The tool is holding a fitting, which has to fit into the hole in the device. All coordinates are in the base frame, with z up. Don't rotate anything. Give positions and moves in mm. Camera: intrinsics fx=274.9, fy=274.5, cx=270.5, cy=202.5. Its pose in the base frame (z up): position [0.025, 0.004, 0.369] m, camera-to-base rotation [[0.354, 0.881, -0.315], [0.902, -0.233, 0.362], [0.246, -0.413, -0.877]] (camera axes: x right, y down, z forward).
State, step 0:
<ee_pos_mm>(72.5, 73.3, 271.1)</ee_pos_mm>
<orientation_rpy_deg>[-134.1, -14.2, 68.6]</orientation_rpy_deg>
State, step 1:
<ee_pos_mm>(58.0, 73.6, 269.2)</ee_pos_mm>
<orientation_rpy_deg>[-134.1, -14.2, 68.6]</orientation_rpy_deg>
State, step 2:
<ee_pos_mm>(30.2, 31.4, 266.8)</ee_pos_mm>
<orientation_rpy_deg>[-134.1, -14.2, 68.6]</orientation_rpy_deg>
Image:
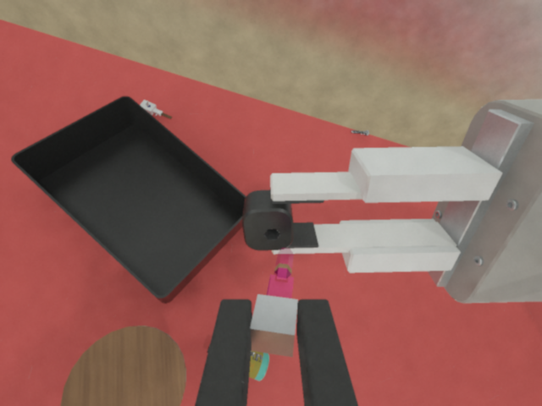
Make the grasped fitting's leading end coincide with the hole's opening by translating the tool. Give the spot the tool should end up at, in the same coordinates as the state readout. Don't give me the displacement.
(19.2, 30.3, 261.6)
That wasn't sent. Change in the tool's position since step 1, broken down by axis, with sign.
(-27.8, -42.2, -2.4)
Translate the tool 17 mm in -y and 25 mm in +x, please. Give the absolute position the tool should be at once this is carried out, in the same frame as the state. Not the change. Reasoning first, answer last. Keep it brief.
Now at (30.2, 31.4, 266.8)
Move by (25.0, -17.0, 0.0)
x: 30.2 + 25.0 = 55.2
y: 31.4 - 17.0 = 14.4
z: 266.8 + 0.0 = 266.8
Answer: (55.2, 14.4, 266.8)
